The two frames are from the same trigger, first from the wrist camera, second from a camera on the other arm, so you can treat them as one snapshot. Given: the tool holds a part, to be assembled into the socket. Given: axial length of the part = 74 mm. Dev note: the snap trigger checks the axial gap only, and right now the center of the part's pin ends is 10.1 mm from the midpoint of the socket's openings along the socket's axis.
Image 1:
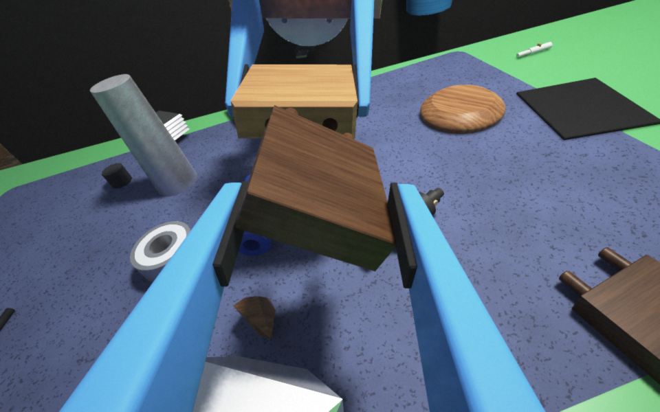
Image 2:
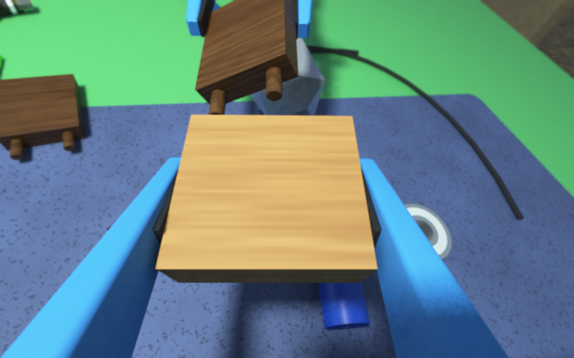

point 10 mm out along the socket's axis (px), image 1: [299, 134]
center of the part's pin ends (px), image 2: [243, 106]
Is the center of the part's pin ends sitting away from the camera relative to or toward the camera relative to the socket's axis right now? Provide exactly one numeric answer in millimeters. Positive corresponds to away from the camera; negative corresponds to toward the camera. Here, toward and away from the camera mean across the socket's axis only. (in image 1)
-5
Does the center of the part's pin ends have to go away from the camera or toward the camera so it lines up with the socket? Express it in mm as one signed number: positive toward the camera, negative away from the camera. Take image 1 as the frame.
-5
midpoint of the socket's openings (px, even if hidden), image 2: [265, 131]
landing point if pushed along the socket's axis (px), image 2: [242, 124]
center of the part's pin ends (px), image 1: [319, 127]
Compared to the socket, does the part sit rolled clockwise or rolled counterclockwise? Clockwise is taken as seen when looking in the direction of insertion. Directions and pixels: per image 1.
clockwise
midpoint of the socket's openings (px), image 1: [301, 125]
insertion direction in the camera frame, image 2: [0.00, 0.86, -0.51]
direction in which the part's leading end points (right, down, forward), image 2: [0.02, 0.88, -0.48]
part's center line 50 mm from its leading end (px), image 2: [249, 33]
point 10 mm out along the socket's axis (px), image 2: [266, 114]
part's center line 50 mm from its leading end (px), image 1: [318, 188]
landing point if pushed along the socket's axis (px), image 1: [320, 117]
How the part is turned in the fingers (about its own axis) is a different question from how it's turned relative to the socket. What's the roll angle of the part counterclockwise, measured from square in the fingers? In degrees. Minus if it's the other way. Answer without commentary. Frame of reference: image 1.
-25
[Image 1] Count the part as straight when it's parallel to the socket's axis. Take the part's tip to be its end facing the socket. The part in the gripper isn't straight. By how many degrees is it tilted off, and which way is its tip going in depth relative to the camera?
2°, tip away from the camera
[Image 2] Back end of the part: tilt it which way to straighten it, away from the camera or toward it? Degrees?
Away from the camera, 2°
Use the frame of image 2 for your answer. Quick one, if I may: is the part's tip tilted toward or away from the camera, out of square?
Away
